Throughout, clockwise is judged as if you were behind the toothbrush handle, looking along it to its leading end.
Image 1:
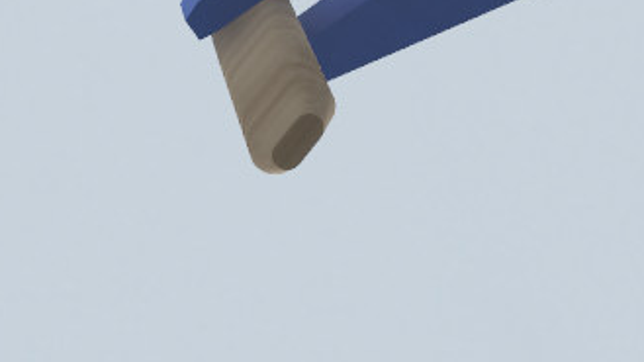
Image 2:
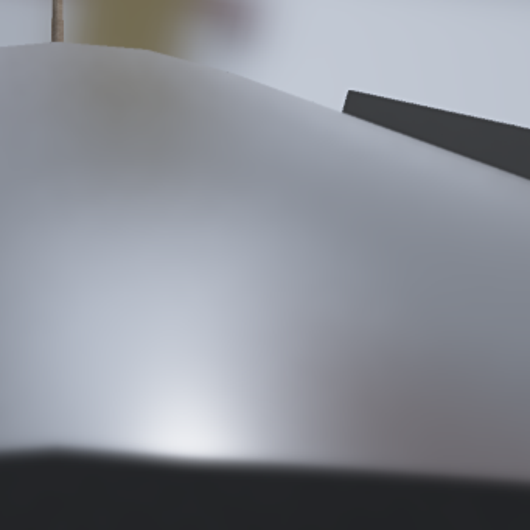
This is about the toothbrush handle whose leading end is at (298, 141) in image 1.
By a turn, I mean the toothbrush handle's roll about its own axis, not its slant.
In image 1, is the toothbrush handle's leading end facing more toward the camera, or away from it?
toward

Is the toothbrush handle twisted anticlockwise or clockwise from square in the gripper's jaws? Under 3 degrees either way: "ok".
clockwise

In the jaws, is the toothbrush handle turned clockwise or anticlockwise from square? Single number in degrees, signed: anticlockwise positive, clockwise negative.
-16.9
